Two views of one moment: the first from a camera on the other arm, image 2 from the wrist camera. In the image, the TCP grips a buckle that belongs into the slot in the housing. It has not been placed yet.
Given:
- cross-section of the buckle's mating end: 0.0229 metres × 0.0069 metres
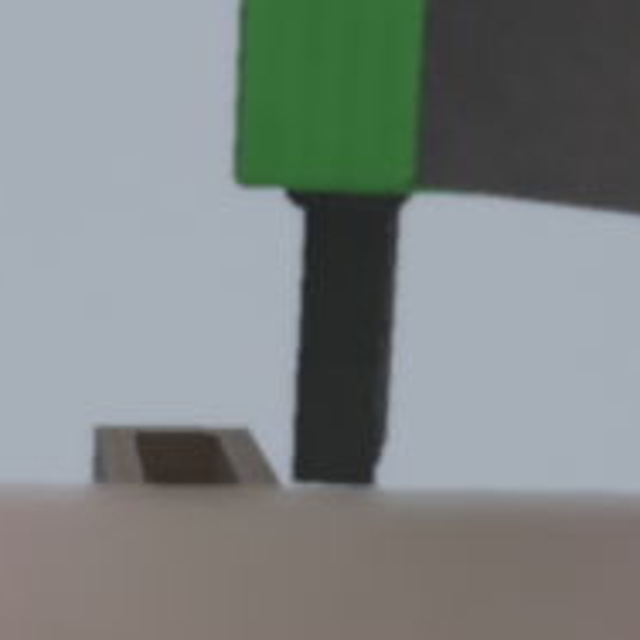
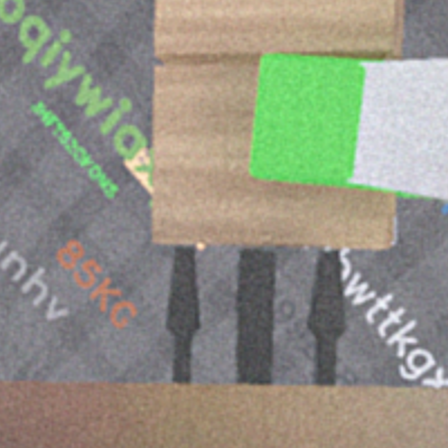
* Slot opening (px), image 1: (184, 459)
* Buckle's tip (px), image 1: (341, 460)
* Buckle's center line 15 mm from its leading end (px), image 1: (351, 290)
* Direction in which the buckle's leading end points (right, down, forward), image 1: [-0.02, 0.98, 0.21]
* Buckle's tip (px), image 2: (256, 248)
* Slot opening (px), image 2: (275, 245)
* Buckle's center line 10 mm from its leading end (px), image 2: (254, 326)
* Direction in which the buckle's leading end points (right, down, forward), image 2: [0.02, -0.99, -0.13]
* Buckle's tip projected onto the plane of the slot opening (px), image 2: (256, 247)
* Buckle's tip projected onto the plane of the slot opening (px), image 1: (341, 462)

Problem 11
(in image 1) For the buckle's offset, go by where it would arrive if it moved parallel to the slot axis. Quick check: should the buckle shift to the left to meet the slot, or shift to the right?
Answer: It should shift to the left.

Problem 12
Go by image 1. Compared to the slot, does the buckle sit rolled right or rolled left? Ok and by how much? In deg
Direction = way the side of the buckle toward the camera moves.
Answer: 14 degrees left

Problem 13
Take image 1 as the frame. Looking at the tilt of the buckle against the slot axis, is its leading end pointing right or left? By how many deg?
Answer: 0 degrees

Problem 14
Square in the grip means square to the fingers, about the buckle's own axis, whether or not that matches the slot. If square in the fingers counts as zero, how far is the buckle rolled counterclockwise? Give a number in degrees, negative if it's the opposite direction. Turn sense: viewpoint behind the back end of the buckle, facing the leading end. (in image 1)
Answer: 2

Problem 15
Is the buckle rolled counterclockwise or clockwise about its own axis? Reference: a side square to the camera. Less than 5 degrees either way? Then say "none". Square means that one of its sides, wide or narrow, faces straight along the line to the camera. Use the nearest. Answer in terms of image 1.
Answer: none

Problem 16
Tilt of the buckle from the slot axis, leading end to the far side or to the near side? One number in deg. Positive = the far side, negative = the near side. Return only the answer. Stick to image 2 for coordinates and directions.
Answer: 0

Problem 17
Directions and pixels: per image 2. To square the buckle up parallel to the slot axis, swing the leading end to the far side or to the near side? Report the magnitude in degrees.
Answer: 0 degrees
